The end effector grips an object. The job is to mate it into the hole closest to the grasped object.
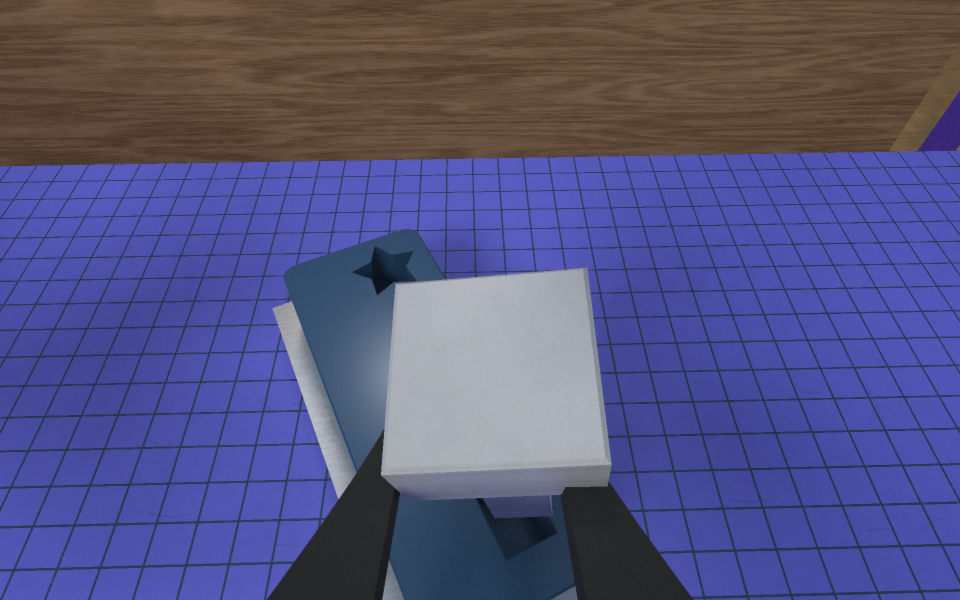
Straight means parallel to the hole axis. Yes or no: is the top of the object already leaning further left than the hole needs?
yes
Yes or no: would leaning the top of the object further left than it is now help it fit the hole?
no
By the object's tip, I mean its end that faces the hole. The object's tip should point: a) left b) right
a
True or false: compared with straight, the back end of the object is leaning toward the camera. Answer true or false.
true
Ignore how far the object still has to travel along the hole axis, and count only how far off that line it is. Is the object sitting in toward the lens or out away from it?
out
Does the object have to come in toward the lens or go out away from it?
in
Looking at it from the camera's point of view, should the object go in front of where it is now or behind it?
front
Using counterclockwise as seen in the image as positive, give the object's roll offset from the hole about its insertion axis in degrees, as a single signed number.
-26
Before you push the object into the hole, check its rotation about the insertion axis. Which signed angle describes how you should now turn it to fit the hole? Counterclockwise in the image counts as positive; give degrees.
+26°
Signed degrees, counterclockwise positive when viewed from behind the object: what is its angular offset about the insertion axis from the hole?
-26
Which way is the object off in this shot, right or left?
It's off to the right.
